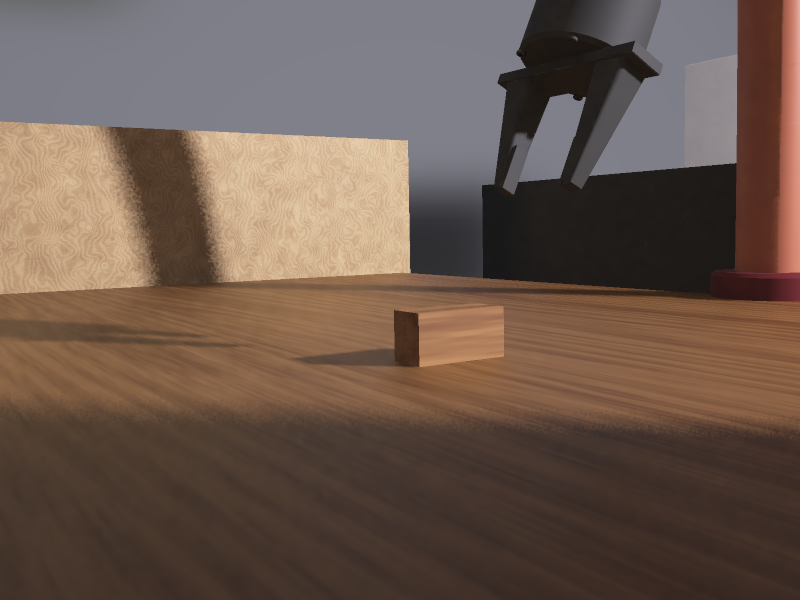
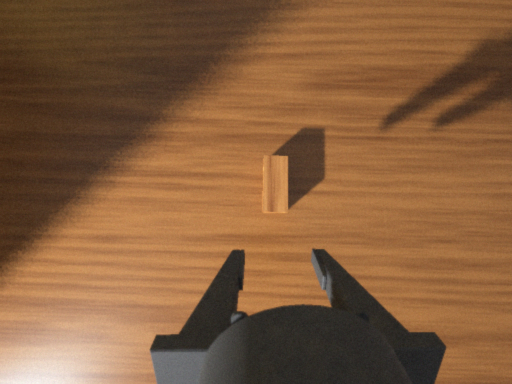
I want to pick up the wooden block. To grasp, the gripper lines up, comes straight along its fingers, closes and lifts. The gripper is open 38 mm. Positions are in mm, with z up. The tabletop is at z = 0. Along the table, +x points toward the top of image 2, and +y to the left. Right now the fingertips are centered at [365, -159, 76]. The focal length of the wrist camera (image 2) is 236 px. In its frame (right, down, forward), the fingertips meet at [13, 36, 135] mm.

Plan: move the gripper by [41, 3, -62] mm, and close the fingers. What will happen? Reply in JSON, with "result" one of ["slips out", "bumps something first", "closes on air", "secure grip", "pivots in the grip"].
{"result": "secure grip"}

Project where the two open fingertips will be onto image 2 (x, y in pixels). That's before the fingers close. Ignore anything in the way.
[245, 195] and [289, 194]

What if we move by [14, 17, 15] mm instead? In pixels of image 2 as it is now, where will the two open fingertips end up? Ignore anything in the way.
[209, 231] and [283, 230]

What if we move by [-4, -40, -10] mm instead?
[311, 259] and [373, 258]

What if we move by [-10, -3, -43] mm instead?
[251, 259] and [302, 259]

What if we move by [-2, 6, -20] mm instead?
[236, 254] and [294, 253]

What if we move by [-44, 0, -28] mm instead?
[246, 316] and [303, 315]

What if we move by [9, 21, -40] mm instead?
[220, 234] and [271, 233]

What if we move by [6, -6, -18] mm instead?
[255, 241] and [314, 240]
